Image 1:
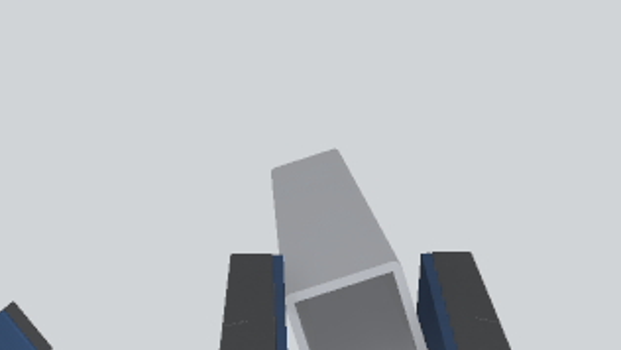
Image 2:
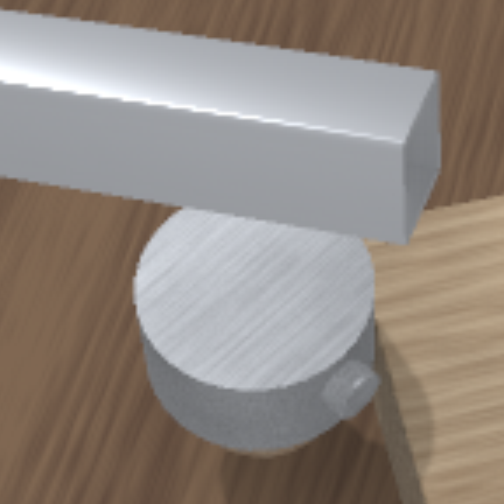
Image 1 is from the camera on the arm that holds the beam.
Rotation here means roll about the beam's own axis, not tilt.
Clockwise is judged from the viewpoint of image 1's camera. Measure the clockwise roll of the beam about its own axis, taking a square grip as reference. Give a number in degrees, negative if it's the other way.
-18

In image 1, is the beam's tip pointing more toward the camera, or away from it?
Away

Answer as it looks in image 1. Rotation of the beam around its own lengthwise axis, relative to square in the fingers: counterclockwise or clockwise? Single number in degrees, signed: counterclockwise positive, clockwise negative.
18

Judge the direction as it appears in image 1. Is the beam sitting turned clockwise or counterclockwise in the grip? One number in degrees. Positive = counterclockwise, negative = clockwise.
18
